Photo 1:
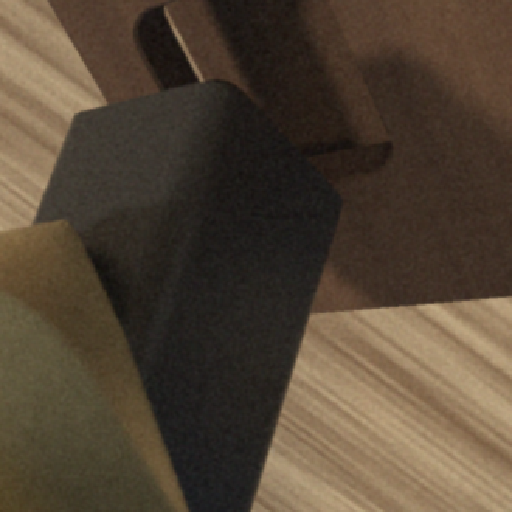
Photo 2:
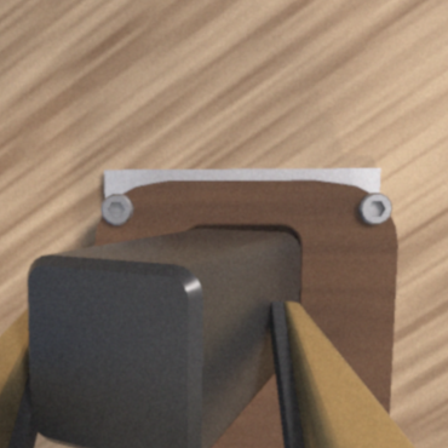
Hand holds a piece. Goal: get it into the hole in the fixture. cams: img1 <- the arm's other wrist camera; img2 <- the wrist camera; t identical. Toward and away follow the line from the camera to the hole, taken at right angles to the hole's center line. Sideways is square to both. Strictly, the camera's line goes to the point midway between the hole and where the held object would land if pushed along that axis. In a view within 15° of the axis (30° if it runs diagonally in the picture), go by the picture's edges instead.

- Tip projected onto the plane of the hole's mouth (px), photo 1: (254, 98)
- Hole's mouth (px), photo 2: (241, 283)
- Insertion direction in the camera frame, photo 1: [0.49, -0.70, 0.51]

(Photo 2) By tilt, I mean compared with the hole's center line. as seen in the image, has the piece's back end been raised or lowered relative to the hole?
it's been raised.

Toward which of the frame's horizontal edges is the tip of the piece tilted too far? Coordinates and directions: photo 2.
Toward the bottom edge
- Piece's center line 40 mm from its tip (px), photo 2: (139, 343)
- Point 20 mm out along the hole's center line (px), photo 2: (244, 307)

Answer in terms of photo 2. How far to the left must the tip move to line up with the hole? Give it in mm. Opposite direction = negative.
-0.5
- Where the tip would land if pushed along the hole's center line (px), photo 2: (238, 278)

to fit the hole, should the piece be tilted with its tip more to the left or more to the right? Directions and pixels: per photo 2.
left
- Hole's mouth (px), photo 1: (259, 93)
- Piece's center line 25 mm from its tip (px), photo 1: (140, 357)
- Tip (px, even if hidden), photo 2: (240, 290)

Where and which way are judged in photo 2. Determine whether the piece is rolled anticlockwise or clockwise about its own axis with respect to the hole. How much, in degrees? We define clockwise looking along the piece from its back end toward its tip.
Clockwise, 0.4°
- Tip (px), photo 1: (210, 154)

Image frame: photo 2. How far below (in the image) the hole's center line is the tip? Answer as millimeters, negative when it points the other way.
-1.1

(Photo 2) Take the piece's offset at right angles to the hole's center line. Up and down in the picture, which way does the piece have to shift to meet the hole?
Down
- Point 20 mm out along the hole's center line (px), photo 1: (177, 197)

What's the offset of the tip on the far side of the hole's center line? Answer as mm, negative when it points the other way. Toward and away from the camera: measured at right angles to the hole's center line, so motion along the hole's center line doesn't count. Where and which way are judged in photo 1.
+1.2
